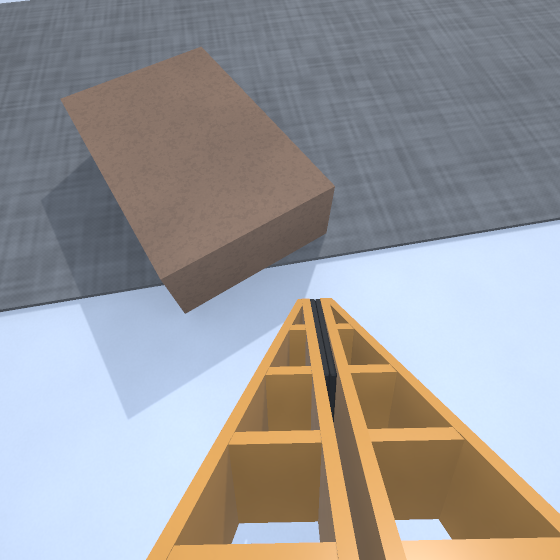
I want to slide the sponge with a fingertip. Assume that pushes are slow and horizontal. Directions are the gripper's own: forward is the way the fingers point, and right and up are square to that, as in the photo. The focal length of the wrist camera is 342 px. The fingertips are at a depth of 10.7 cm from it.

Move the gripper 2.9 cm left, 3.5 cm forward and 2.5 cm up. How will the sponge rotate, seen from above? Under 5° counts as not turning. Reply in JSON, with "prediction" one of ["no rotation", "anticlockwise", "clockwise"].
{"prediction": "no rotation"}

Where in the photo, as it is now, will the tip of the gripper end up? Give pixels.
(229, 214)
